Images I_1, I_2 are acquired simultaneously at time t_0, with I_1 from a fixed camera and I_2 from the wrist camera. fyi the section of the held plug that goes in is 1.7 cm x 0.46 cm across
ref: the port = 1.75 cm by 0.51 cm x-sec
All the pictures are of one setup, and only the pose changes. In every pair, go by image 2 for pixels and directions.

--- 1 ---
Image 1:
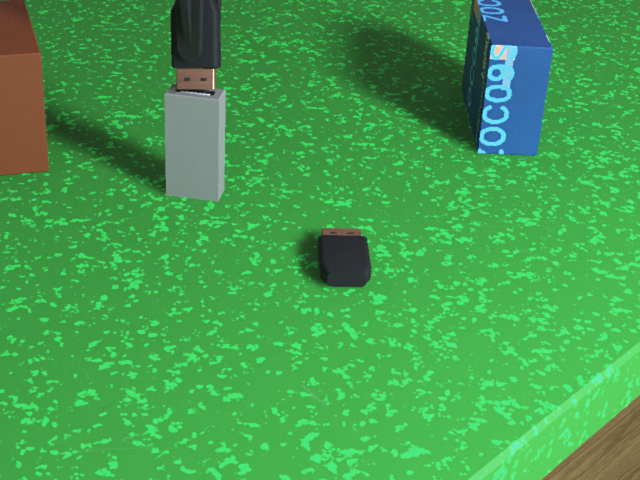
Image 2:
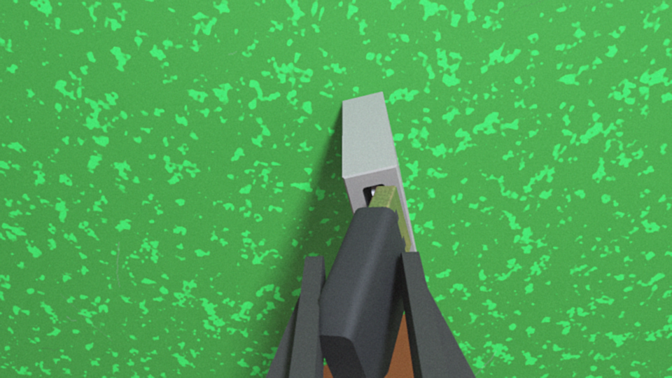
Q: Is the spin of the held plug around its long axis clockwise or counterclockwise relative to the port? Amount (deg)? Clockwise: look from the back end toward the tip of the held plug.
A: 0°

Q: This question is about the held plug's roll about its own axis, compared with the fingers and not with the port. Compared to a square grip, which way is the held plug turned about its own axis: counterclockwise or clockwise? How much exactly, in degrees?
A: 12° counterclockwise

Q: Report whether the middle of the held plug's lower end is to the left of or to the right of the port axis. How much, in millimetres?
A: 2.9 mm right

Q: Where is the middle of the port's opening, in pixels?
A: (381, 218)

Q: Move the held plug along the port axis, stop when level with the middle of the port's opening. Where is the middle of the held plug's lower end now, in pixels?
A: (393, 210)

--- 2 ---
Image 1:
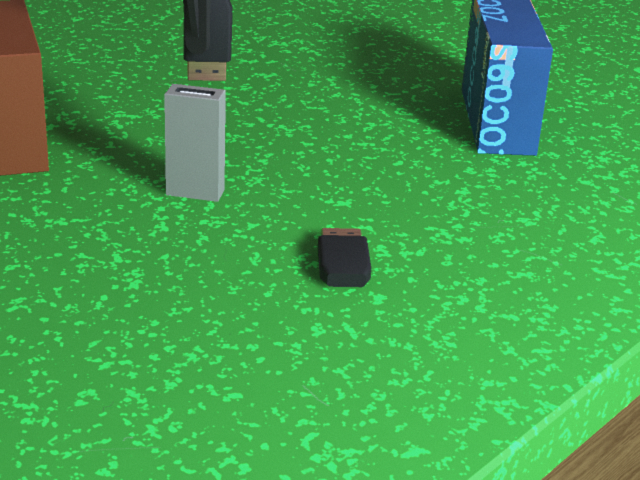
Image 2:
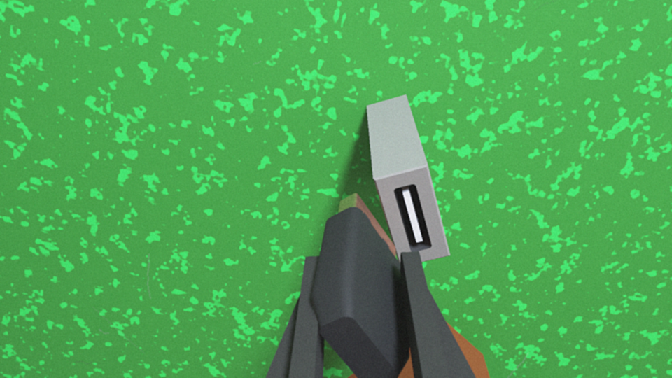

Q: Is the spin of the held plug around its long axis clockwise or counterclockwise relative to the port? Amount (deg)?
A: 17° counterclockwise

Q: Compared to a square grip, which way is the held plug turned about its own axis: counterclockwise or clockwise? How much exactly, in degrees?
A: 30° counterclockwise

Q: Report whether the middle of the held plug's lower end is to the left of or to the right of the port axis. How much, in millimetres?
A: 10.1 mm left

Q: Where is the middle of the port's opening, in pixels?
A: (413, 219)

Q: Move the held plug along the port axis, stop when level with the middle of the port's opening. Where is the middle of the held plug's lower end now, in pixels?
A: (368, 220)

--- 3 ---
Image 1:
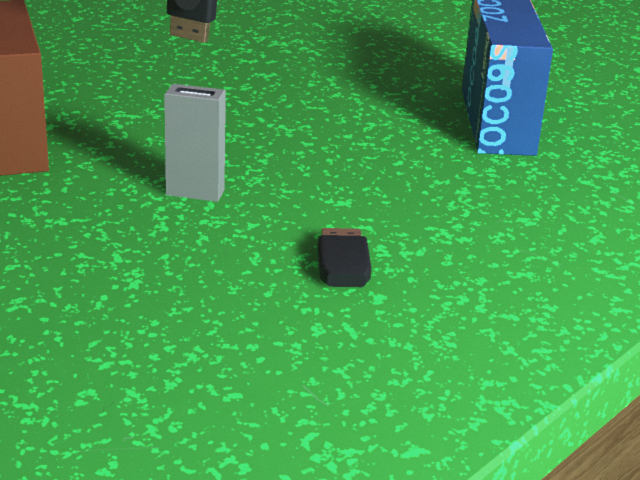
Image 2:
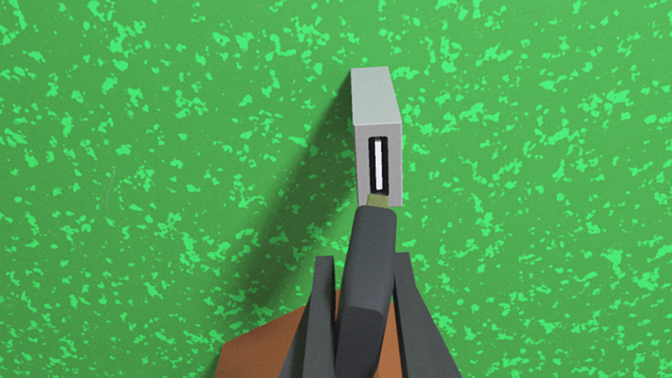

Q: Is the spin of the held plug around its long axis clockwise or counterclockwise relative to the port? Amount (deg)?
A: 10° clockwise

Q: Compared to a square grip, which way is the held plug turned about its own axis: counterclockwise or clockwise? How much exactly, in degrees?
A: 10° clockwise

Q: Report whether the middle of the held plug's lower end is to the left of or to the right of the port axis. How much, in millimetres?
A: 2.9 mm left

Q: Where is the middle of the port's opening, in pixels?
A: (378, 167)

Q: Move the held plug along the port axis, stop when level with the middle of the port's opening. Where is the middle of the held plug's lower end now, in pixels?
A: (368, 180)

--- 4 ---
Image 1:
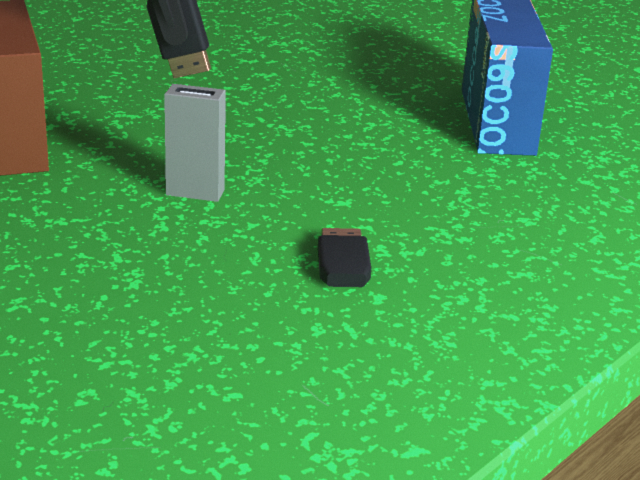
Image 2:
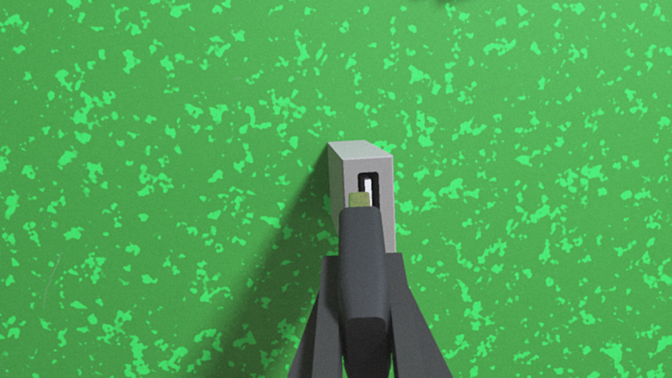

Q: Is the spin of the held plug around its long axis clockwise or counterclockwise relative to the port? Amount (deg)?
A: 1° counterclockwise

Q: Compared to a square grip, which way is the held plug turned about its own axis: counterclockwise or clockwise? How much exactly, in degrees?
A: 0°

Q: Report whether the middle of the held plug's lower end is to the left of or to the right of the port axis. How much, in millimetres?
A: 3.0 mm left

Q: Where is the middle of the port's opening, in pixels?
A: (369, 208)

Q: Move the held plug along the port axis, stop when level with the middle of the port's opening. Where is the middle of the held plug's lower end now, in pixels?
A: (356, 218)

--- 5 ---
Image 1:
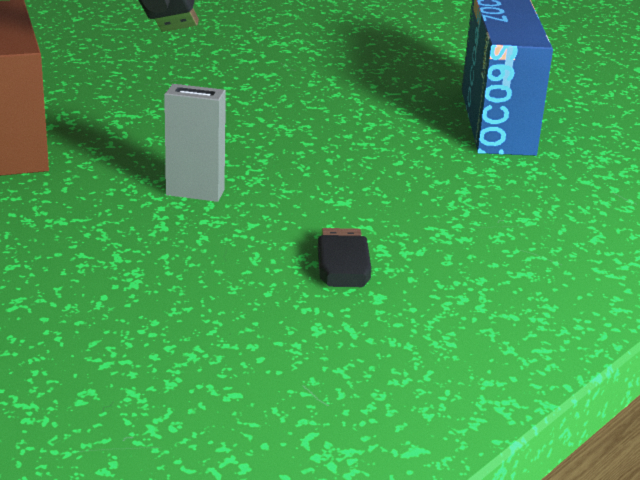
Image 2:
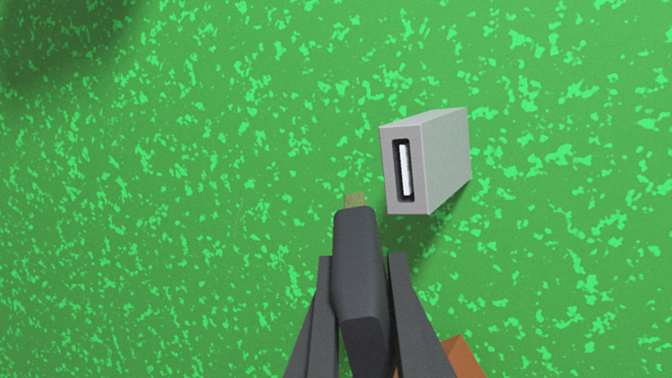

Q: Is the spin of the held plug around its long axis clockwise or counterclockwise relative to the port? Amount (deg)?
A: 1° counterclockwise

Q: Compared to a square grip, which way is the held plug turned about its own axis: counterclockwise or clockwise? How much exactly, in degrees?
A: 8° counterclockwise

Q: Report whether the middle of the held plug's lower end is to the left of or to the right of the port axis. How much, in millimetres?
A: 0.6 mm right

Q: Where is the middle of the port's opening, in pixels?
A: (403, 170)

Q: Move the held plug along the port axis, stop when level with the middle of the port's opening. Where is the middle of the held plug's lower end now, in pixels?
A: (404, 194)

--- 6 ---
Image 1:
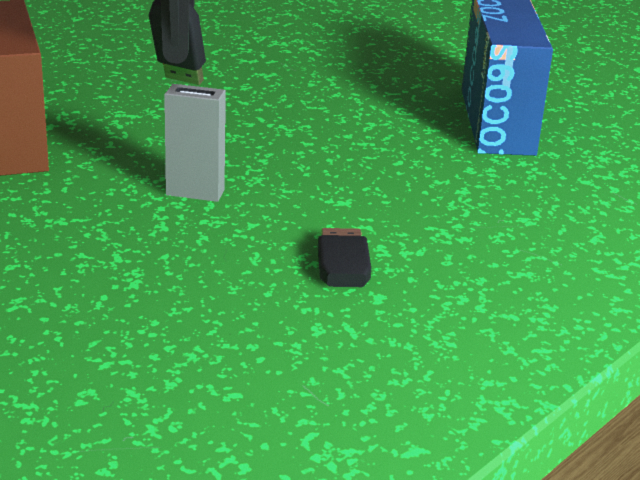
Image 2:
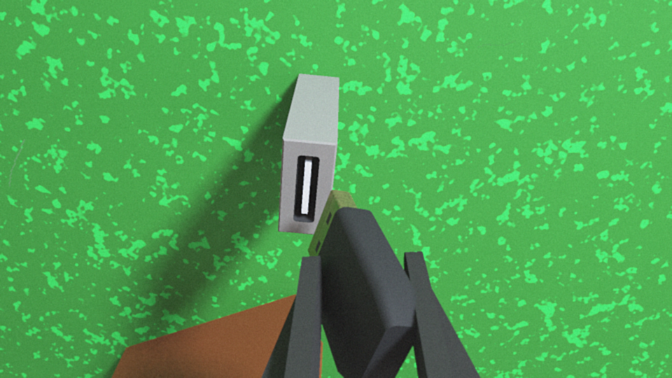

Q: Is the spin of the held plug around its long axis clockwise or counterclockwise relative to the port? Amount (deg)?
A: 14° clockwise

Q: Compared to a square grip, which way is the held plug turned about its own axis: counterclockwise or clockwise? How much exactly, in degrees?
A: 24° clockwise

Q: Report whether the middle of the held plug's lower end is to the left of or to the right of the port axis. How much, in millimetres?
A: 5.5 mm right

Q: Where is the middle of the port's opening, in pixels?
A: (306, 190)

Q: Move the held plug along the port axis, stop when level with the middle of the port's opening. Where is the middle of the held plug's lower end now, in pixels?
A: (328, 204)
